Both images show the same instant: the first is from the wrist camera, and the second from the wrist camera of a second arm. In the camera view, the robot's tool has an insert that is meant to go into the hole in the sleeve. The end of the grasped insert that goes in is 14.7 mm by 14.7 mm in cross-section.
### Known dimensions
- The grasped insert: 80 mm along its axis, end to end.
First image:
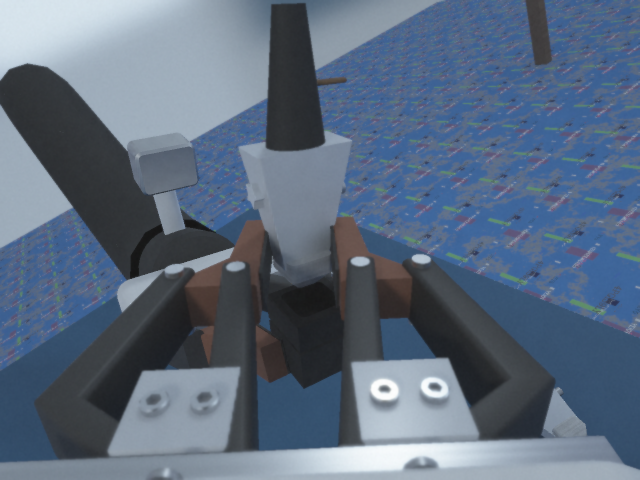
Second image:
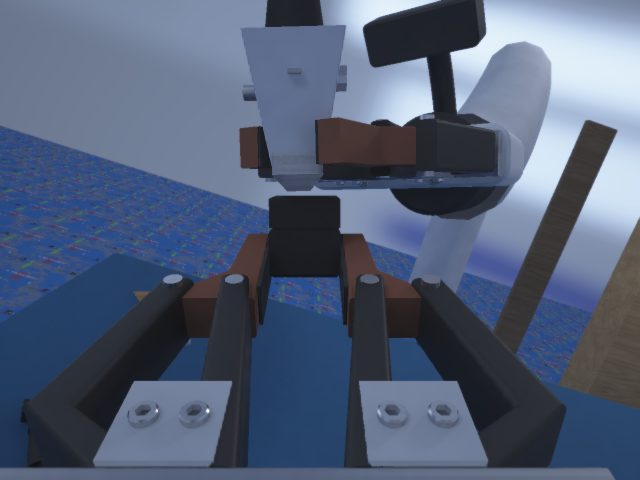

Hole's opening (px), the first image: (311, 298)
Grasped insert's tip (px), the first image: (302, 280)
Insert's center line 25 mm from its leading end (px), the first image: (299, 209)
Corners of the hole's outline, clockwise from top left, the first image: (278, 295), (319, 280), (344, 301), (301, 319)
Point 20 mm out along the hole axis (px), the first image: (306, 240)
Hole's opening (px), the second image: (305, 196)
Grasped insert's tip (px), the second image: (298, 191)
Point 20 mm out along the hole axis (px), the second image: (305, 132)
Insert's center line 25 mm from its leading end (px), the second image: (296, 105)
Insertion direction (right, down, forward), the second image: [0.00, 0.99, 0.12]
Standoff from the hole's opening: 1.9 mm
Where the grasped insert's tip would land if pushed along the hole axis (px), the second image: (298, 197)
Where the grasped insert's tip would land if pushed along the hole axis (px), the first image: (303, 285)
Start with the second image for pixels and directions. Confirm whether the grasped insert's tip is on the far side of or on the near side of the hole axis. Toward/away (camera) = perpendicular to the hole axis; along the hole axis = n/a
Near side
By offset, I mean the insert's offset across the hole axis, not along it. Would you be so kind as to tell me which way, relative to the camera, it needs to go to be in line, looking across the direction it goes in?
Away from the camera
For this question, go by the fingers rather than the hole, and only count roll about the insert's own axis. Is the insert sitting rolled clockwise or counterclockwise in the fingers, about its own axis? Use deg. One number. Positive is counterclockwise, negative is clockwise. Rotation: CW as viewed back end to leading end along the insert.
+29
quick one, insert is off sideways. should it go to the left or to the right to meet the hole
to the right
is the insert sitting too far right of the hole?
no
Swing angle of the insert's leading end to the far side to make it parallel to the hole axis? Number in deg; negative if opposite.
+1
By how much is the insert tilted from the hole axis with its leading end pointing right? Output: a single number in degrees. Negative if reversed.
+1
